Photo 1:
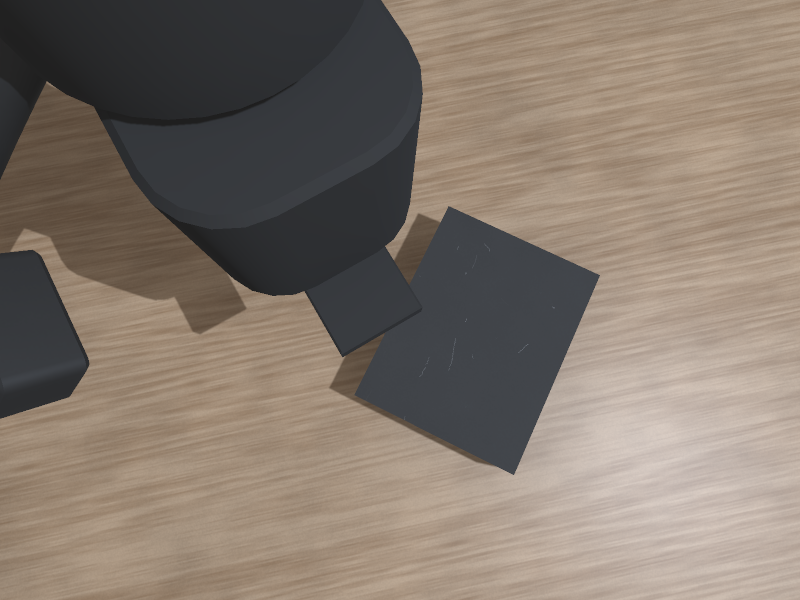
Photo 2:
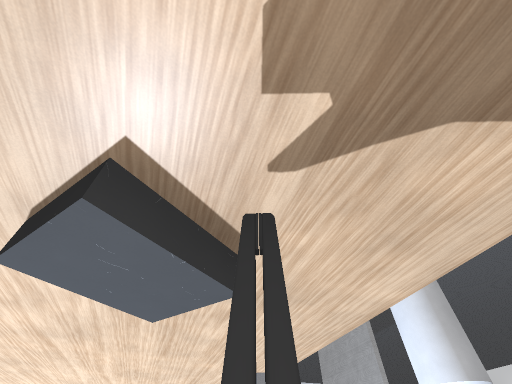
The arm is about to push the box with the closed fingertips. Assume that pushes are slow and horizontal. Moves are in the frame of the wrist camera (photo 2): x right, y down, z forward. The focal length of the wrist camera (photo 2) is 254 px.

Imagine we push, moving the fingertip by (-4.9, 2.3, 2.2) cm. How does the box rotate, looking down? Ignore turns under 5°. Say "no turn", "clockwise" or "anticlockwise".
no turn

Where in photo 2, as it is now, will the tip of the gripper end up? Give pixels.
(158, 259)

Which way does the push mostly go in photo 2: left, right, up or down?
left

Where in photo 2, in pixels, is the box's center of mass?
(136, 259)

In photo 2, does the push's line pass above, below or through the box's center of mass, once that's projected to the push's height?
Through it

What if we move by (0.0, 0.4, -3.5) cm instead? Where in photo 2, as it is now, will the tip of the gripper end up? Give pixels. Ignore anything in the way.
(259, 244)
